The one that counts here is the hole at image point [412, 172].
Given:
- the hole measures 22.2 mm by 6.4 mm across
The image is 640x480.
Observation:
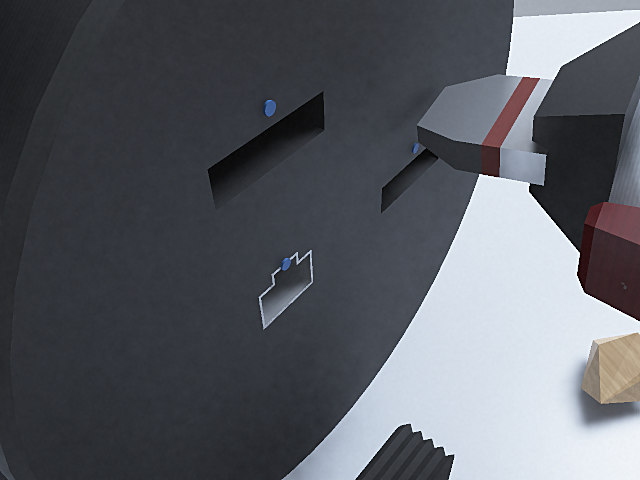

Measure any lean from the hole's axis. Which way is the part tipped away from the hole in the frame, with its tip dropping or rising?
dropping
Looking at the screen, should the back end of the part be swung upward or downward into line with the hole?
downward
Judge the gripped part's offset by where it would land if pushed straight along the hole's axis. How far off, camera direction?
7.7 mm too close to the camera.
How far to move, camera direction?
7.7 mm away from the camera.
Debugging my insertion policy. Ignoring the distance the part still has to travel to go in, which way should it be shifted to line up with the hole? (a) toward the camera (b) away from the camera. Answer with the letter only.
b
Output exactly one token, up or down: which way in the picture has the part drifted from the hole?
up
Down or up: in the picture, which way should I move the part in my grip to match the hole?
down
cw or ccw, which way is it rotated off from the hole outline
ccw
